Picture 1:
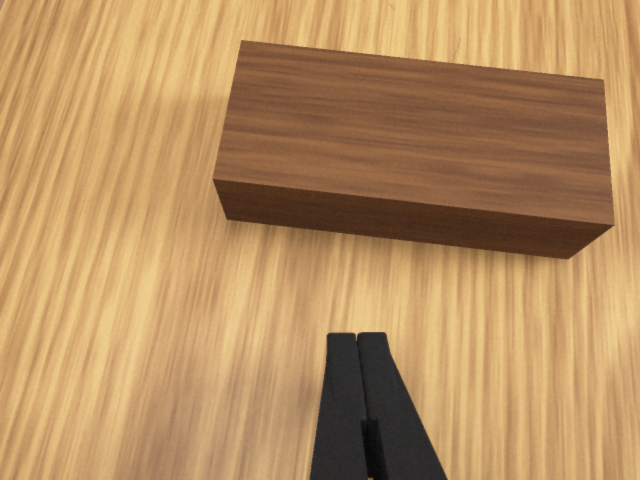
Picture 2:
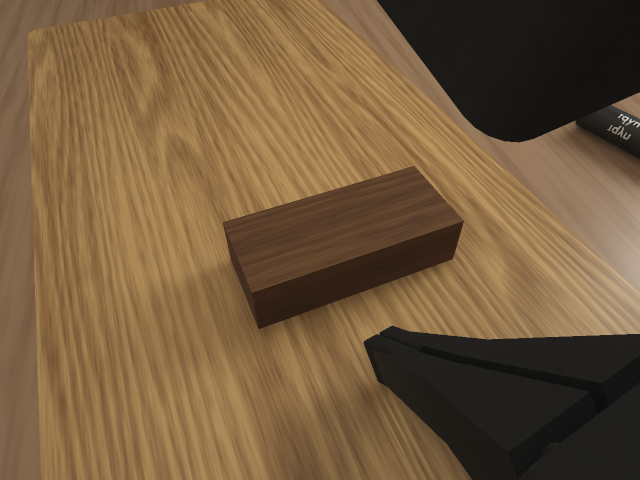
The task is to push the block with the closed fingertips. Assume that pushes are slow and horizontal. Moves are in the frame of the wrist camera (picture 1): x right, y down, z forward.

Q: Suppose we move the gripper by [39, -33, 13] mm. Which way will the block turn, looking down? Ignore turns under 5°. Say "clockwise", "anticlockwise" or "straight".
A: anticlockwise

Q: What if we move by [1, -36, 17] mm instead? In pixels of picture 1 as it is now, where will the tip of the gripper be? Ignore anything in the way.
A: [355, 195]
